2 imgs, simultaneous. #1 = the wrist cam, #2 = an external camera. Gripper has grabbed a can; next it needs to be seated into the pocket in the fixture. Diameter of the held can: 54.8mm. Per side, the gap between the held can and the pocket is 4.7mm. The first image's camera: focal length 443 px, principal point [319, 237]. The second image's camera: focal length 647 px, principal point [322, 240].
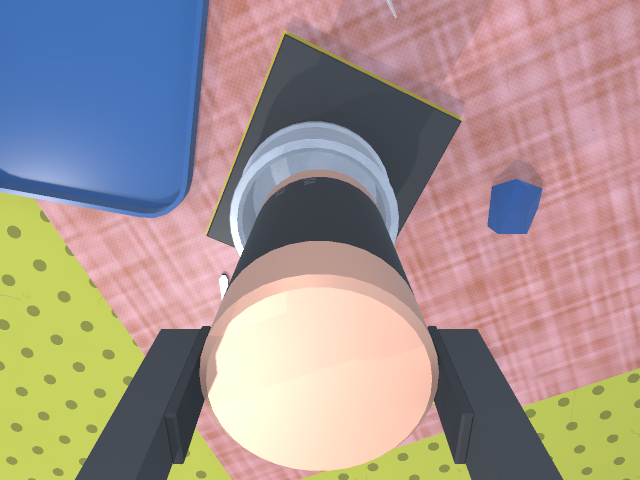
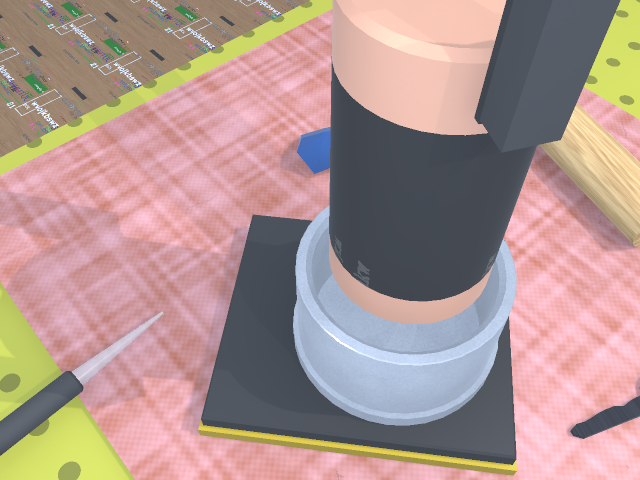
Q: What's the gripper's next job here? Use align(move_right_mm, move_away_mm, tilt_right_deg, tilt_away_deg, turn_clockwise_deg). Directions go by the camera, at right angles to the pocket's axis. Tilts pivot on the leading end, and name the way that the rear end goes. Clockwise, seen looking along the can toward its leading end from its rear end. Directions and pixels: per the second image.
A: align(-0.5, -3.1, 0, 0, 0)
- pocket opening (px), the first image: [314, 224]
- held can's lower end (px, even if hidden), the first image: [319, 229]
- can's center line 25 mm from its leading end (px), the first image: [319, 251]
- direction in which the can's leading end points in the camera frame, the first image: [0.00, -0.36, 0.93]
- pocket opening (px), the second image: [405, 264]
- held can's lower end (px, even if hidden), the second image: [408, 257]
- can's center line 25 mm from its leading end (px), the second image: [416, 210]
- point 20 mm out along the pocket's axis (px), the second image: [412, 228]
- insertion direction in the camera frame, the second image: [0.00, 0.61, 0.79]
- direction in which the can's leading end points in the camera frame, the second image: [0.00, 0.61, 0.79]
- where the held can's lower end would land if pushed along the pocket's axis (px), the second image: [408, 257]
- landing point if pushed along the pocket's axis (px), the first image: [319, 229]
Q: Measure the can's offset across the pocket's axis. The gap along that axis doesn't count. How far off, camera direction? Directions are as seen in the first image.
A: 2.0 mm too far from the camera.
